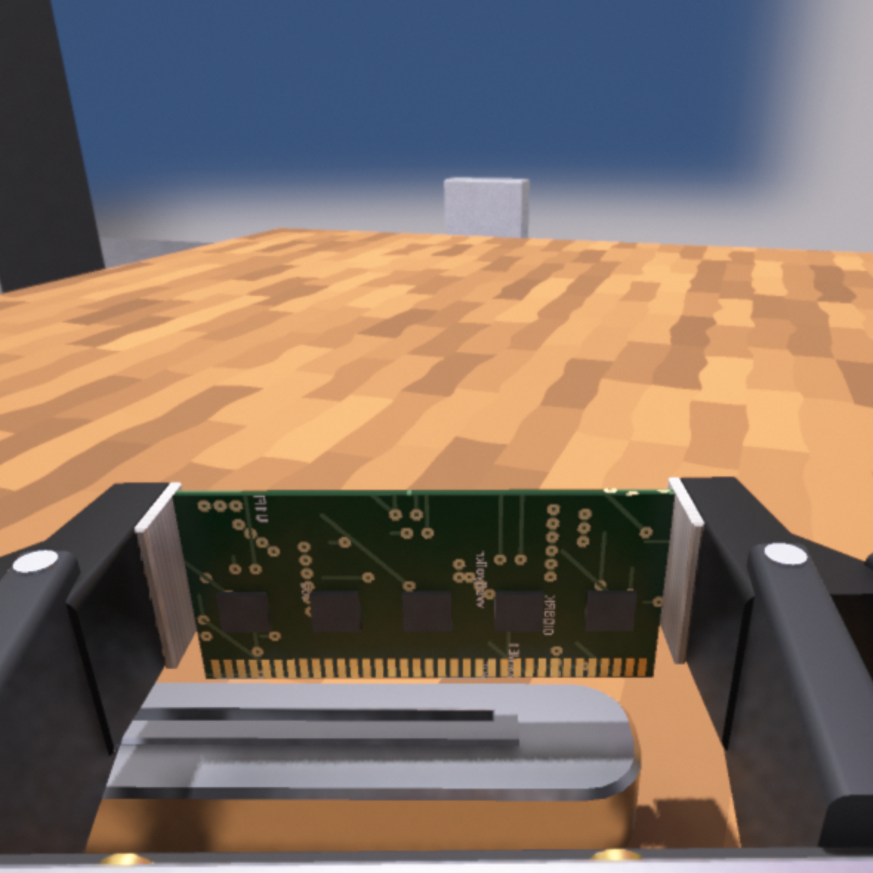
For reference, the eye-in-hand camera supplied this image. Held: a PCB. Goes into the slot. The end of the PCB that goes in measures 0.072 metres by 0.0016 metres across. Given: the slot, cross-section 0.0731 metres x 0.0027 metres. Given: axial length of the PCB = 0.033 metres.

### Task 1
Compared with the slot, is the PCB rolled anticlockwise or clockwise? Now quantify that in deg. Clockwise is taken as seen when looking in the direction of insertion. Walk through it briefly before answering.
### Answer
Across its lower end, its midline runs from [216, 676] to [643, 675]
Matched to the slot, that would run from [217, 674] to [643, 677]
So it's rolled about 1° anticlockwise
Answer: Anticlockwise, 1°
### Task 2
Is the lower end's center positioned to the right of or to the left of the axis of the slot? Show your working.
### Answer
Lower end at [429, 675], slot at [273, 714]
Gap along the axis ≈ 7.5 mm
Pushed straight in, it lands at [431, 711]
Its miss has a component of 158.0 px to the right
Scale that way ≈ 6.14 px/mm
Offset = 158.0 / 6.14 = 25.7 mm
Answer: Right
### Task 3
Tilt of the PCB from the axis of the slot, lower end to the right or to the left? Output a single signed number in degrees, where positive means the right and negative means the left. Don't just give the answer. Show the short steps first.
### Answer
Lower end at [429, 675]
30 mm back along its center line: [424, 511]
If it were straight, that would be at [423, 511]
The difference has a component of 1.1 px to the right
At about 6.84 px/mm, that's 1.1 / 6.84 = 0.2 mm
Its rear end leans asin(0.2 / 30) = 0° that way
Answer: 0
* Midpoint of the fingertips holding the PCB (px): [427, 548]
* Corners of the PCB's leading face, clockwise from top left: [218, 673], [642, 671], [644, 678], [215, 679]
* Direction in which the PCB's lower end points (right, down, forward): [0.00, 0.91, 0.42]
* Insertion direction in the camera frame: [0.01, 0.91, 0.42]
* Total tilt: 0°
